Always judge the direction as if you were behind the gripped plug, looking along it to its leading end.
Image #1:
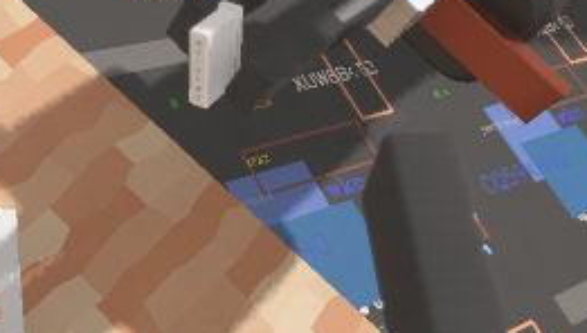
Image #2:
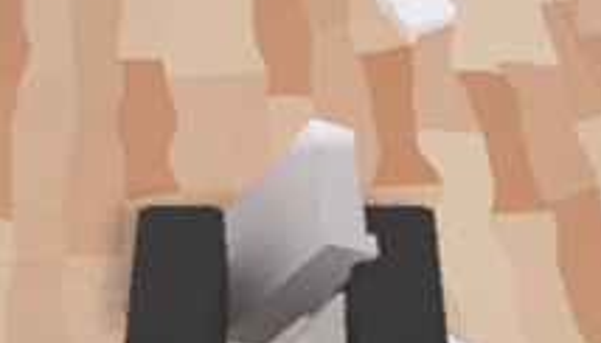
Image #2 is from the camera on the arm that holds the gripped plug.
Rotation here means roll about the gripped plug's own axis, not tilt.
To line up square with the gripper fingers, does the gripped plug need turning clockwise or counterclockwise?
Counterclockwise
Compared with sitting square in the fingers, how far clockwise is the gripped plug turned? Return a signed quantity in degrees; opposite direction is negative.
+30
